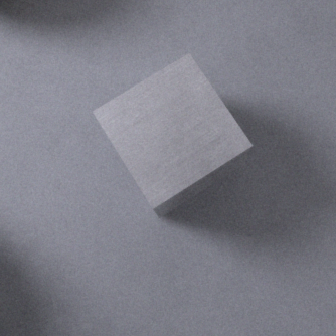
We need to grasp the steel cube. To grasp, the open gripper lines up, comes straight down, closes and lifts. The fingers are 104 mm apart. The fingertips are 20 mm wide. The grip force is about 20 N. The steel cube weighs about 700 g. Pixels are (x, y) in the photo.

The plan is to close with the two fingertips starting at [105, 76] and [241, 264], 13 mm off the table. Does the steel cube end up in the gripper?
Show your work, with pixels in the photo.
Way in: clear.
The fingers overlap it by 32 mm from their tips.
Width at the pads: 44 mm
Once gripped, the pads press on it head-on.
Weight: about 700 g
Center of mass: [173, 141], 6 mm horizontally from the middle of where it's gripped
The pads can hold that.
Answer: Yes.
